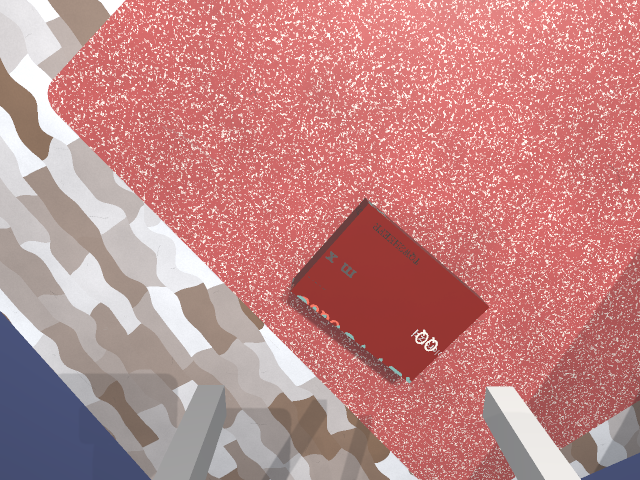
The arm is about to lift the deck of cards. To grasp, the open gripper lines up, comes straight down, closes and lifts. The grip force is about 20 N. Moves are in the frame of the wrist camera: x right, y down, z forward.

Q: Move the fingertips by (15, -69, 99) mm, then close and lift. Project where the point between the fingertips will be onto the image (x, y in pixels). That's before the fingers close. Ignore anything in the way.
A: (366, 199)

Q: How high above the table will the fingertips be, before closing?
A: 6 mm

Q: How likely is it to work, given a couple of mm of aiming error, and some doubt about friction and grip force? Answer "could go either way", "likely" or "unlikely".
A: unlikely
